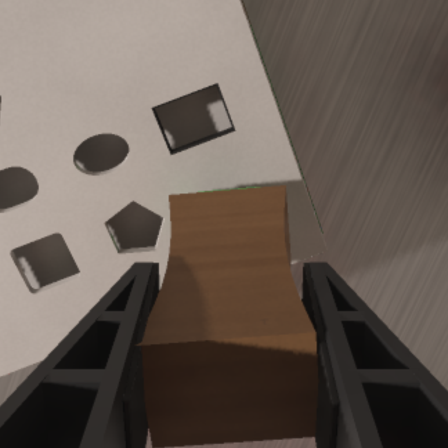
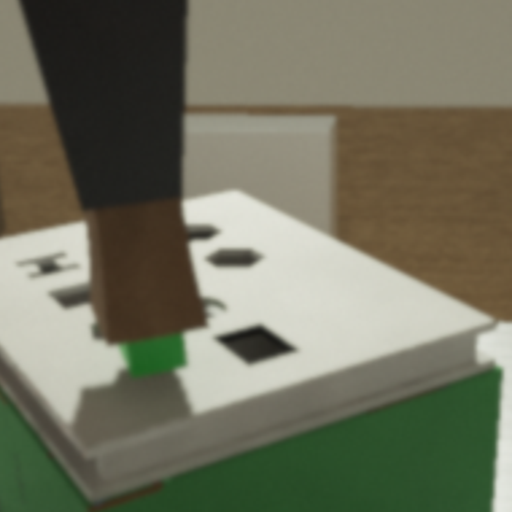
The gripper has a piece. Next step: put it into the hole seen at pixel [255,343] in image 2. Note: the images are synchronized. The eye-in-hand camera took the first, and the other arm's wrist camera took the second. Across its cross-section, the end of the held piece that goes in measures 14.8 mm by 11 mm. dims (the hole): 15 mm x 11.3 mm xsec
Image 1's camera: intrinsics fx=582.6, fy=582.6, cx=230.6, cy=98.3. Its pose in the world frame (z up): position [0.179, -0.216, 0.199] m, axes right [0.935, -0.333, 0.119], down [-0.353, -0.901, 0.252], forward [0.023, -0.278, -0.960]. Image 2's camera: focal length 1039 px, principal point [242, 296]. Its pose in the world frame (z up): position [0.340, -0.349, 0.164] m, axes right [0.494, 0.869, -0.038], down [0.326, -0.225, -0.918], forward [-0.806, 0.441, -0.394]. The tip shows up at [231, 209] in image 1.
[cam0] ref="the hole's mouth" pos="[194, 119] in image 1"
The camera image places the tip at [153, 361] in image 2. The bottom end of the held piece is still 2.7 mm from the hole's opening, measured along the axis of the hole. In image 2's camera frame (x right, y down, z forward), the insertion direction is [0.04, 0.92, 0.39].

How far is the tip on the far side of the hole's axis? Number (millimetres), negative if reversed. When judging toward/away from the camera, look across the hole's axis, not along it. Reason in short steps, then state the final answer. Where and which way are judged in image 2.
Image 2: tip at [153, 361], hole at [255, 343]
Image 1: tip at [231, 209], hole at [194, 119]
Let g be the gap along the axis, d the offset away from image 2's camera, and s the offset to the right in image 2
s ≈ -20.4 mm
In image 2 it looks -2.7 mm out along the axis: 0.9 g + 0.44 d + 0.02 s = -2.7
In image 1 it looks 4.3 mm across the axis (right is positive): -0.96 d + 0.29 s = 4.3
Solving: g = 2.7 mm, d = -10.6 mm
So: -10.6
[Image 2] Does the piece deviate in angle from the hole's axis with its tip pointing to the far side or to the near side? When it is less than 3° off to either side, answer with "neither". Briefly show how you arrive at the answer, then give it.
If it were straight, the piece would be seen about 64° from end-on
It's seen about 70° from end-on
Its back end leans 70 - 64 = 6° to the far side, so its tip points to the near side
So: near side
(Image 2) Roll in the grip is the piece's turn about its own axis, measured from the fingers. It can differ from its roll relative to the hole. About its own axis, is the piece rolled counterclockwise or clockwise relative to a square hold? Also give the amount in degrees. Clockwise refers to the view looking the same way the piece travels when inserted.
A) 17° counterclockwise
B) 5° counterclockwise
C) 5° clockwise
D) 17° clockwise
B
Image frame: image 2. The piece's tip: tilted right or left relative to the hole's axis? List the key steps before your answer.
Tip at [153, 361]
20 mm back along its center line: [139, 262]
If it were straight, that would be at [145, 265]
The difference has a component of 6.9 px left
At about 5.35 px/mm, that's 6.9 / 5.35 = 1.3 mm
Its back end leans asin(1.3 / 20) = 4° that way, so its tip points right
So: right
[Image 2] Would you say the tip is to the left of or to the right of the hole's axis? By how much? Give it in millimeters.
20.4 mm left
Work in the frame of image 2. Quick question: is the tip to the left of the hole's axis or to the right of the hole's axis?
left
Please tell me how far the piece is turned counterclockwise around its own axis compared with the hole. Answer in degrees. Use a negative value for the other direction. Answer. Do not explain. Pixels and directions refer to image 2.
-14
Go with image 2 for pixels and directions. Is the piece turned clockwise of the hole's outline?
Yes.
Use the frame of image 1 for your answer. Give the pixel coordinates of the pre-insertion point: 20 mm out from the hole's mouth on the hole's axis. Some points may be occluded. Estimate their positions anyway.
[200, 148]
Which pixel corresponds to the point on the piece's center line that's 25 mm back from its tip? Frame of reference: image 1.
[230, 271]
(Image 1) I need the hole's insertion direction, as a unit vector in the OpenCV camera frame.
[-0.12, -0.25, 0.96]
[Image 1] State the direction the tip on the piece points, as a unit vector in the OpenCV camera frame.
[0.00, -0.30, 0.95]
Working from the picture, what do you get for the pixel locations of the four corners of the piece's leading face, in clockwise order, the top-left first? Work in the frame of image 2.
[121, 355], [172, 345], [187, 367], [132, 378]
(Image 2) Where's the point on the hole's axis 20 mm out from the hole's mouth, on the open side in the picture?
[251, 252]
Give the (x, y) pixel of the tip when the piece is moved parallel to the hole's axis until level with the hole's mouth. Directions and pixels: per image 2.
[154, 373]
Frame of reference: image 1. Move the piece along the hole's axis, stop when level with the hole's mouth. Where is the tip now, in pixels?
[229, 204]
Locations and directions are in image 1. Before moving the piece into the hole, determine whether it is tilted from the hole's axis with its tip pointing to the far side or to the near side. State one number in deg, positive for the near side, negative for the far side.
1
